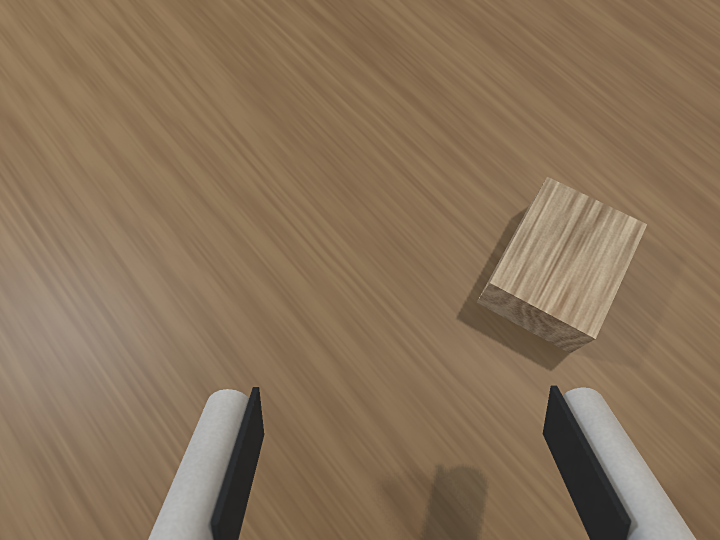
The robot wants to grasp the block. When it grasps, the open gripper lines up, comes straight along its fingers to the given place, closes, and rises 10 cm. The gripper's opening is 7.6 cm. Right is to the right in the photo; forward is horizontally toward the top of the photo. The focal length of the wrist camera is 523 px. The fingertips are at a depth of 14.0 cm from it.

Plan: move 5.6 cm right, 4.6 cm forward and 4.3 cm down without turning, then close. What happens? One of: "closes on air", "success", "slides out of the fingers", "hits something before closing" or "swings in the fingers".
success

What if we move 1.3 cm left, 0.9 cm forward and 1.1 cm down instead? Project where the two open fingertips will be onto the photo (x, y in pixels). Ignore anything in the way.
(227, 384) and (486, 382)

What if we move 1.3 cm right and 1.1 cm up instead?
(304, 406) and (610, 405)
